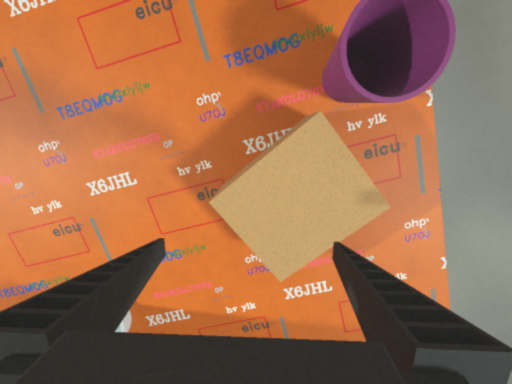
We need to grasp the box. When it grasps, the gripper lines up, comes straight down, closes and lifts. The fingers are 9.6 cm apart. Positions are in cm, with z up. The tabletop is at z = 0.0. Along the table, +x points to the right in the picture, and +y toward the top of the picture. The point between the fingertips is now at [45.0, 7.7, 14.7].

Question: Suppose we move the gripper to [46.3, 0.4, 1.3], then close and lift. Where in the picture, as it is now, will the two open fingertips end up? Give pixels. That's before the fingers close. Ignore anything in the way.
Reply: [228, 250] and [309, 251]

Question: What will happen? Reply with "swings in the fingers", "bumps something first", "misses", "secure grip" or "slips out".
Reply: slips out

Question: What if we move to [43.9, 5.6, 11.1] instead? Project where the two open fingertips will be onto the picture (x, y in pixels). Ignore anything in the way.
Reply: [173, 248] and [303, 251]

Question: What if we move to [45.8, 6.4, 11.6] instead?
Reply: [196, 243] and [332, 246]

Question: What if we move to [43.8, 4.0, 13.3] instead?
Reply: [161, 286] and [304, 290]

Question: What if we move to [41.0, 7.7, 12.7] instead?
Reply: [119, 231] and [263, 233]
